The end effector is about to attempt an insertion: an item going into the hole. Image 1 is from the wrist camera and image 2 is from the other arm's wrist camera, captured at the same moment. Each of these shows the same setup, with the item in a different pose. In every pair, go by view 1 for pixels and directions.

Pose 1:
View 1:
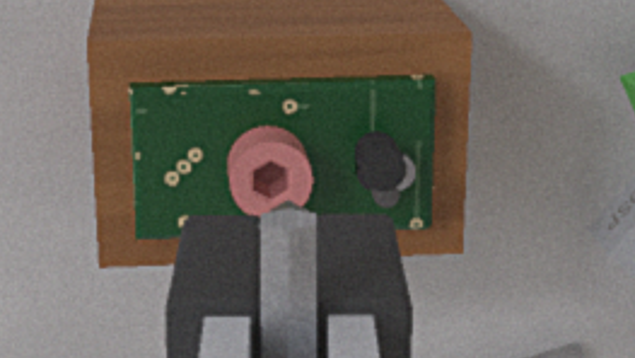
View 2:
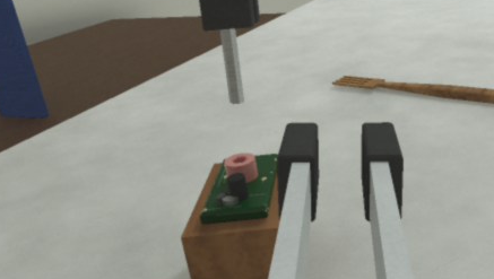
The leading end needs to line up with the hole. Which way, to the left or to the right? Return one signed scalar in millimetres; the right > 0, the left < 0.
-1
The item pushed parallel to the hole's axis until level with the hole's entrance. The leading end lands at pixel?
[273, 160]

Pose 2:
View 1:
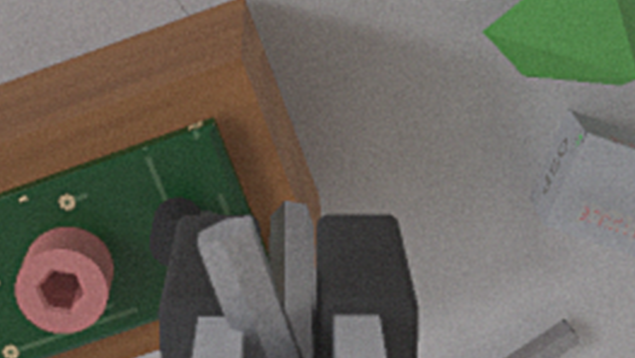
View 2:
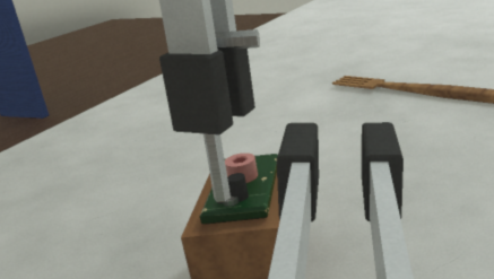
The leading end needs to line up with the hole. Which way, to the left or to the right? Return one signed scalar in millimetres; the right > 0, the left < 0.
-27
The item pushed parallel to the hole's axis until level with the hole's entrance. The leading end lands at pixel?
[291, 217]

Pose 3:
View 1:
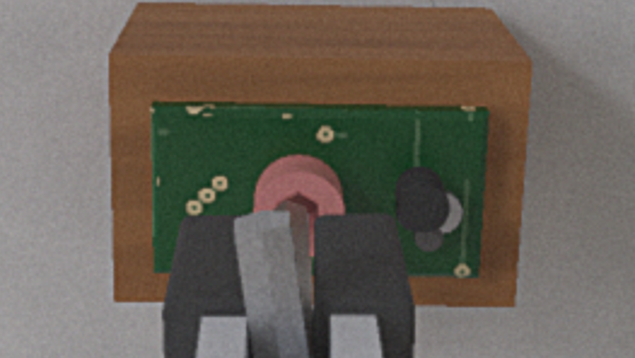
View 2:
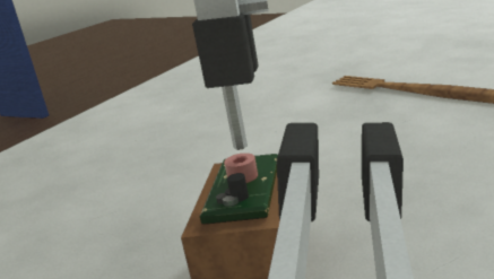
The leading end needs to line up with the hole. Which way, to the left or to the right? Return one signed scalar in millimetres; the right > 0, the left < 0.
1
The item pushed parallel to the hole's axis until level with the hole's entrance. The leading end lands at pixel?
[289, 208]
